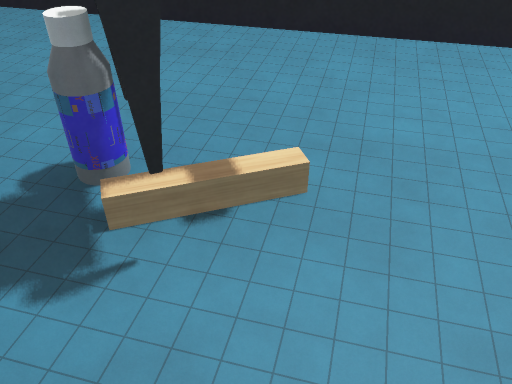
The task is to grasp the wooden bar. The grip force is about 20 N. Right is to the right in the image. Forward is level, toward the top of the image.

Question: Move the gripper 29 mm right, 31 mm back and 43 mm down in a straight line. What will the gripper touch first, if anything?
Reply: Nothing
